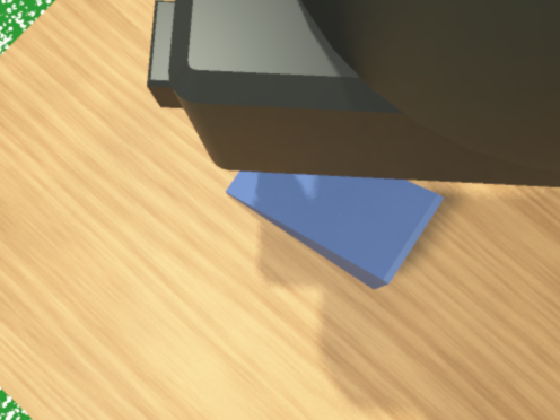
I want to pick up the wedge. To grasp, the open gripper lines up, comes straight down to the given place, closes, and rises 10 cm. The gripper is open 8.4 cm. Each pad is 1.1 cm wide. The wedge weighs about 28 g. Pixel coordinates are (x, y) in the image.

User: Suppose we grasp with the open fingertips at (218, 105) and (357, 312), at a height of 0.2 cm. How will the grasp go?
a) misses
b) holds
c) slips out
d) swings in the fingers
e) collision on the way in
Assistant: c
